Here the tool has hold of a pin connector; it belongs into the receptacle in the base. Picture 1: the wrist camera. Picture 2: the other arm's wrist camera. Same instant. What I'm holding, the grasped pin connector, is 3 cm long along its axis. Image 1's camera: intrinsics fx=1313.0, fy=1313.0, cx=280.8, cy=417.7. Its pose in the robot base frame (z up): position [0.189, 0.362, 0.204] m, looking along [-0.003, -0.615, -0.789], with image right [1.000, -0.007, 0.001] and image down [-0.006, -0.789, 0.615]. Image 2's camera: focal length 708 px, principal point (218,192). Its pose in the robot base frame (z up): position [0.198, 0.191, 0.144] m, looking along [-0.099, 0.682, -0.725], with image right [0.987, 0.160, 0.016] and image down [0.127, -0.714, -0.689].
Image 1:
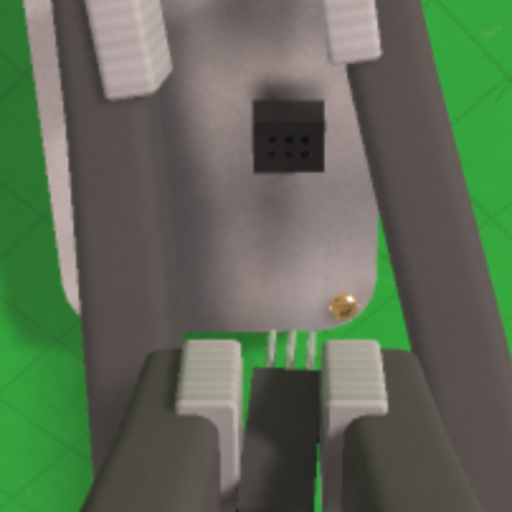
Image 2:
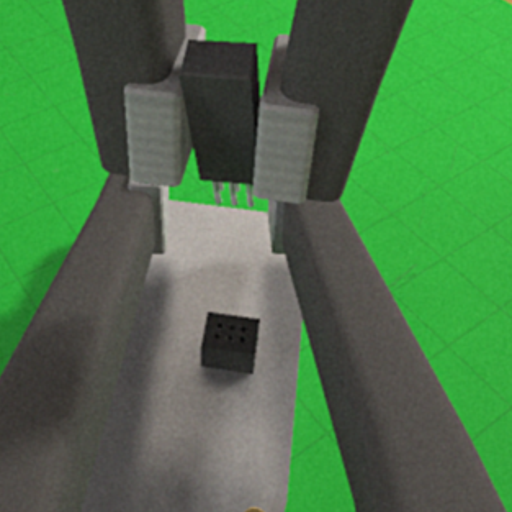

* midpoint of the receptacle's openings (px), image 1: (288,147)
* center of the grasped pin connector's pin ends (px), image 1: (292,339)
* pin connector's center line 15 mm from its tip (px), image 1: (283,426)
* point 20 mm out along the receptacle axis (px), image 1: (289,211)
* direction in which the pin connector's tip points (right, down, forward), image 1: [0.07, -0.75, 0.66]
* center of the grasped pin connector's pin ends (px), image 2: (235,196)
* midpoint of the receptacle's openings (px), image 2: (230,332)
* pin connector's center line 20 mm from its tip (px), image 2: (225,113)
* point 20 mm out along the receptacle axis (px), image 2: (233,273)
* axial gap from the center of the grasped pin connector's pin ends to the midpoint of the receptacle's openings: 45.8 mm
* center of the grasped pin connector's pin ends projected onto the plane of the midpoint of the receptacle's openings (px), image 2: (228,351)
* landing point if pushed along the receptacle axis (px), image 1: (289,174)
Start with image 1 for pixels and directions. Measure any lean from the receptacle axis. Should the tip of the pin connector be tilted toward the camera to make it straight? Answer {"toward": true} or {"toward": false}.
{"toward": false}
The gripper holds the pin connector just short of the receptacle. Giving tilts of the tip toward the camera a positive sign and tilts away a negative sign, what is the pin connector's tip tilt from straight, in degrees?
+10°
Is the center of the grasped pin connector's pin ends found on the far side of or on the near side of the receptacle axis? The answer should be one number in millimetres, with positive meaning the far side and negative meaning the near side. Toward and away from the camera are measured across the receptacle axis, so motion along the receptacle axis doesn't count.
4.5
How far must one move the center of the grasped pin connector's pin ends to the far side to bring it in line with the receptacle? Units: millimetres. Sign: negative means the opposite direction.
-4.5
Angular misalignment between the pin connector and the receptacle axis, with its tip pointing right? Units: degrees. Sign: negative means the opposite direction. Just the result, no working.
5
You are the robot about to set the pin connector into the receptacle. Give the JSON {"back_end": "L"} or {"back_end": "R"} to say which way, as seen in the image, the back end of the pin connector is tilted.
{"back_end": "L"}
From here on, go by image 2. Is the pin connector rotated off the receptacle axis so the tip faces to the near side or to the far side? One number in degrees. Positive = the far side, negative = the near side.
10
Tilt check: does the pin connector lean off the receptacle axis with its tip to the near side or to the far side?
far side
